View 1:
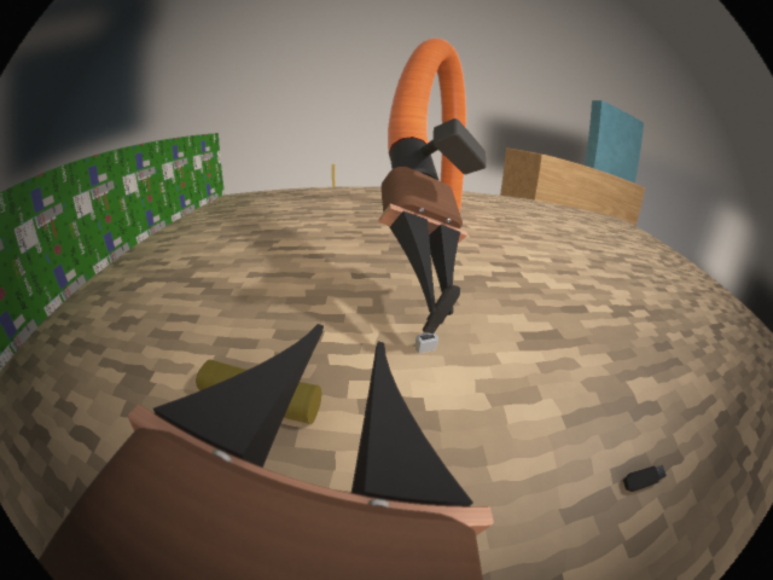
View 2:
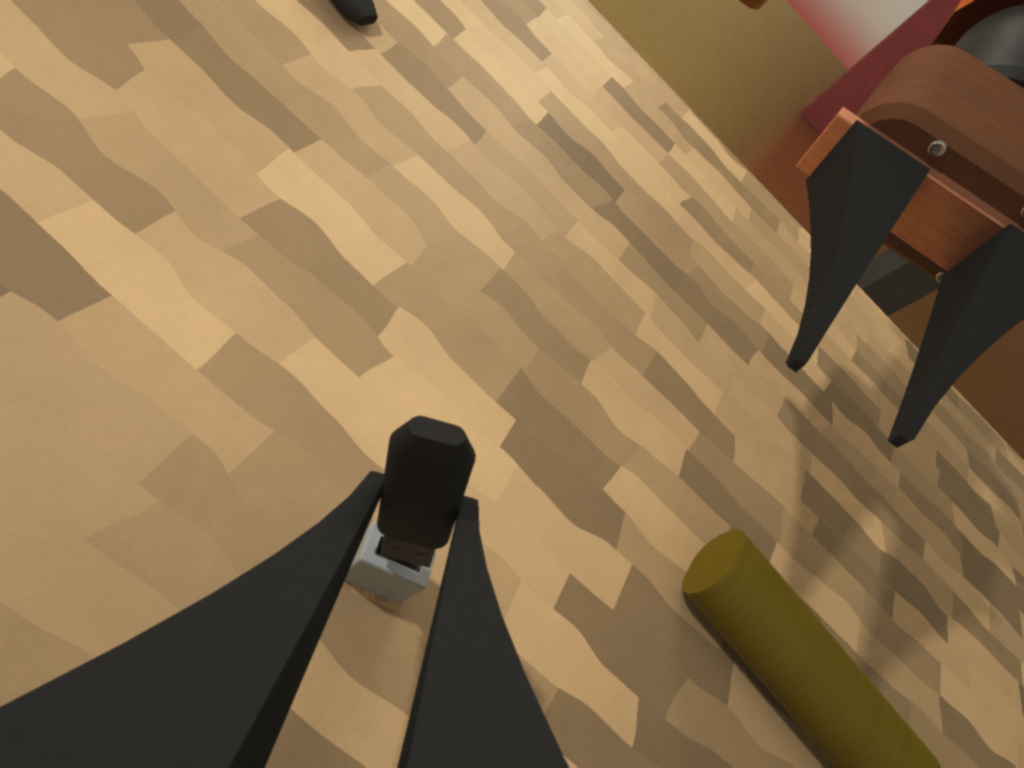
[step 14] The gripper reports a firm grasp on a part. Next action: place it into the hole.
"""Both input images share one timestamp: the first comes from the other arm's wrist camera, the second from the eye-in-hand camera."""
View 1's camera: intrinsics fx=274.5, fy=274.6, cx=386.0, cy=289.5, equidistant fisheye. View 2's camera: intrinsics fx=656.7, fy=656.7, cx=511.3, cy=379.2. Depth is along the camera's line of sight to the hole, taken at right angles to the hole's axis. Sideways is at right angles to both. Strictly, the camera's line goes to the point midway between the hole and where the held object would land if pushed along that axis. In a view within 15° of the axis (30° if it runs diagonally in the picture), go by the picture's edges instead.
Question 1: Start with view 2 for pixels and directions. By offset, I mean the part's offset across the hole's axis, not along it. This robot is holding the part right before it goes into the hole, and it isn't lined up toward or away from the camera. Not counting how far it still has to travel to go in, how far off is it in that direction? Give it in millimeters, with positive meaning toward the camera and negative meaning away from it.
+1.4 mm

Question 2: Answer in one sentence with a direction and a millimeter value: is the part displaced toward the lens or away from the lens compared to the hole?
It is displaced 1.4 mm toward the lens.

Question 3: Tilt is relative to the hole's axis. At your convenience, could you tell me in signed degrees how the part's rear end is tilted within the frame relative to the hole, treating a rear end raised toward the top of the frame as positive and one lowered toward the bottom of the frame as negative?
+17°

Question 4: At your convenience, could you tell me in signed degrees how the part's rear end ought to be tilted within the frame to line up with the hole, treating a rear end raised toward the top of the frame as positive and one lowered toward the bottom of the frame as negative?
-17°

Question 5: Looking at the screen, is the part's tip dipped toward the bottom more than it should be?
Yes

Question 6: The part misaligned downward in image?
Yes

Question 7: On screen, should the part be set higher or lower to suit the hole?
higher

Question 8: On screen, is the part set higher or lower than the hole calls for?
lower

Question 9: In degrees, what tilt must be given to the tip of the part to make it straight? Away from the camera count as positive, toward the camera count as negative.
-12°

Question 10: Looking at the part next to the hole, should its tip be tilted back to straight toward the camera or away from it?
Its tip should be tilted back toward the camera.
